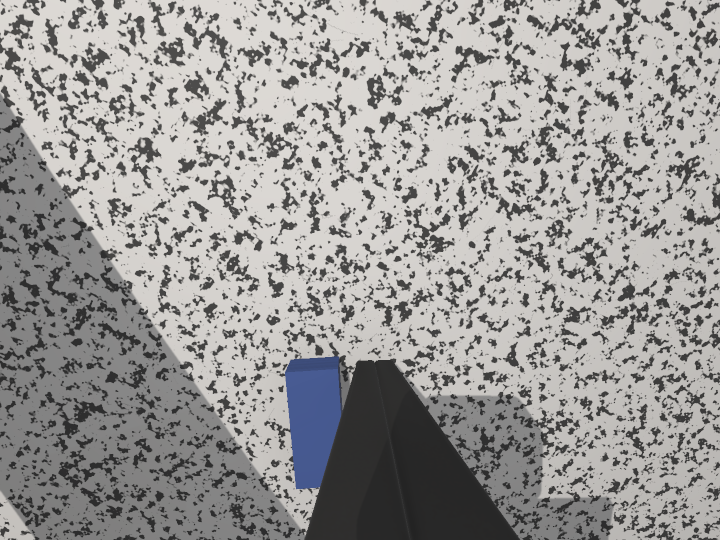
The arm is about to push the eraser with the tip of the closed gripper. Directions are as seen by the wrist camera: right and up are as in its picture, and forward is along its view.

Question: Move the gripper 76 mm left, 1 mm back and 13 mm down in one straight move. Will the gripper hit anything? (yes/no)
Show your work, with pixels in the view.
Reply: Path of the gripper's tip: [374, 367] to [182, 401]
Height above the table: 6 mm to 6 mm
After 7 mm, a finger hits the eraser at [337, 383].
Answer: yes

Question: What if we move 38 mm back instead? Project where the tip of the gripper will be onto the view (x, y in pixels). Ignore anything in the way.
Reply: [381, 415]
